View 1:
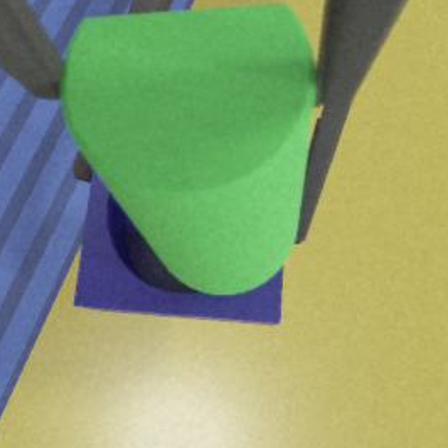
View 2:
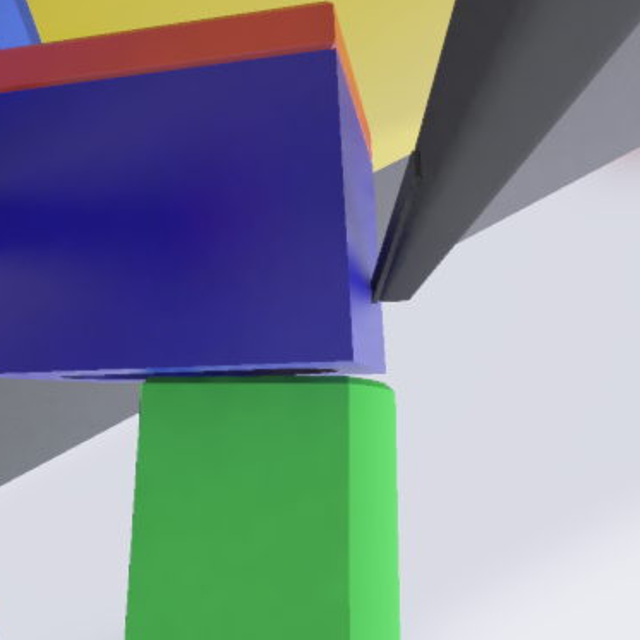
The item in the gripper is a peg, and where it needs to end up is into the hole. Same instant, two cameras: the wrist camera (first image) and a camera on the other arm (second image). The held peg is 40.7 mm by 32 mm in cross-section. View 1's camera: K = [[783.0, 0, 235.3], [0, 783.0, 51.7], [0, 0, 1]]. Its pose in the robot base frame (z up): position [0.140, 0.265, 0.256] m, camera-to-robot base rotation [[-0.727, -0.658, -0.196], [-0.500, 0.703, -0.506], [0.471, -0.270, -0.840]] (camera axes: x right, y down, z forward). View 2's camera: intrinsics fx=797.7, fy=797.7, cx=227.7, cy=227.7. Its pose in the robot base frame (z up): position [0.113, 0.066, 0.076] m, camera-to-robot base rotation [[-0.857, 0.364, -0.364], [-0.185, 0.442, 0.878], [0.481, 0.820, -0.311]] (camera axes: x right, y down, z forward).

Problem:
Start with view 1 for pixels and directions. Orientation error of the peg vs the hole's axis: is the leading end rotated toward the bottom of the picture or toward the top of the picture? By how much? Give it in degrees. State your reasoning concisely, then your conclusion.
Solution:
Leading end at (224, 219)
50 mm back along its center line: (211, 168)
If it were straight, that would be at (219, 187)
The difference has a component of 18.5 px toward the top of the picture
At about 4.55 px/mm, that's 18.5 / 4.55 = 4.1 mm
Its tail end leans asin(4.1 / 50) = 5° that way, so its leading end points toward the bottom of the picture
So: Down, 5°
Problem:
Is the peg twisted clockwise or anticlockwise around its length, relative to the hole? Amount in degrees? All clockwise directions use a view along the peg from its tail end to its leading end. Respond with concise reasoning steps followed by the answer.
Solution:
Across its leading end, its midline runs from (155, 224) to (292, 214)
Matched to the hole, that would run from (156, 214) to (292, 224)
So it's rolled about 8° anticlockwise
So: Anticlockwise, 8°
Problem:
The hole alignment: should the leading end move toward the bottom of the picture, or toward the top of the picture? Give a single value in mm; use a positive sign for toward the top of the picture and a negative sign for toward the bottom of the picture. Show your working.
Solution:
Leading end at (224, 219), hole at (186, 209)
Gap along the axis ≈ 1.6 mm
Pushed straight in, it lands at (224, 220)
Its miss has a component of 10.4 px toward the bottom of the picture
Scale that way ≈ 3.61 px/mm
Offset = 10.4 / 3.61 = 2.9 mm
So: 2.9
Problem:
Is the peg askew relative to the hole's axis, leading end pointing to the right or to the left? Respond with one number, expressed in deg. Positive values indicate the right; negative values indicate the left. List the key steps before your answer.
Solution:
Leading end at (224, 219)
50 mm back along its center line: (211, 168)
If it were straight, that would be at (219, 187)
The difference has a component of 8.4 px to the left
At about 4.58 px/mm, that's 8.4 / 4.58 = 1.8 mm
Its tail end leans asin(1.8 / 50) = 2° that way, so its leading end points to the right
So: 2
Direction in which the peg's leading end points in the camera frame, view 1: [0.04, 0.42, 0.91]
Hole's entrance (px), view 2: (200, 374)
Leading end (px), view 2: (267, 383)
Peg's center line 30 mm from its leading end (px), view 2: (262, 583)
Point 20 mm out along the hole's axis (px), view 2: (202, 503)
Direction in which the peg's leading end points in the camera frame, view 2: [0.04, -0.96, 0.28]
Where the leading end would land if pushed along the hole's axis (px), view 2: (267, 372)
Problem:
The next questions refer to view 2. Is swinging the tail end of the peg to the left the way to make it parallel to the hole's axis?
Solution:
No
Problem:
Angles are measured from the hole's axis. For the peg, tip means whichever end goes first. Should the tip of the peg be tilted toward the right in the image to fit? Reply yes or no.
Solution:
no
